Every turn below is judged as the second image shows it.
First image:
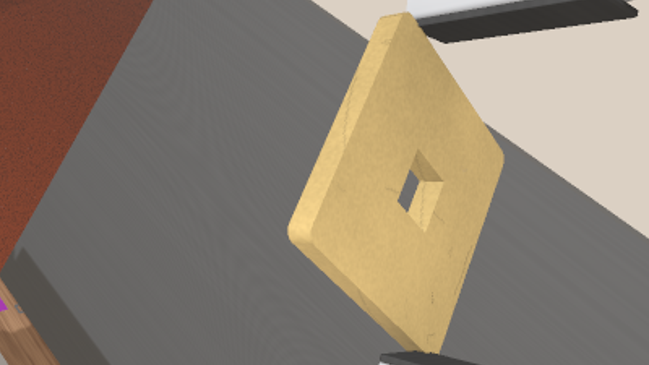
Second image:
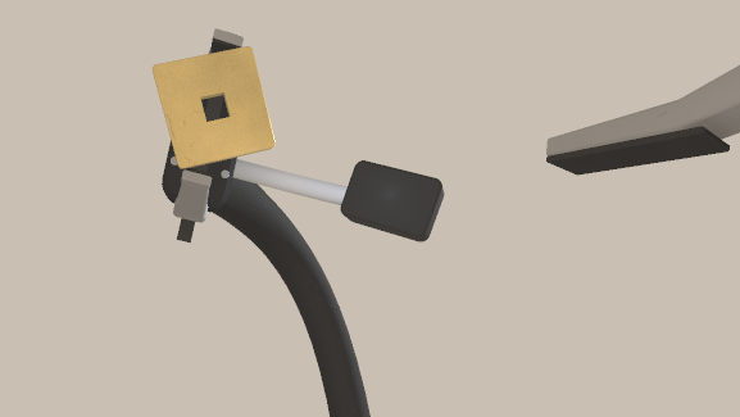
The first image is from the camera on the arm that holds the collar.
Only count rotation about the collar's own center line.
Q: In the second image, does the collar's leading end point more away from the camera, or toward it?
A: Toward

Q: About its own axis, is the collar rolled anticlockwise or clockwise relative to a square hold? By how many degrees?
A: 28° anticlockwise
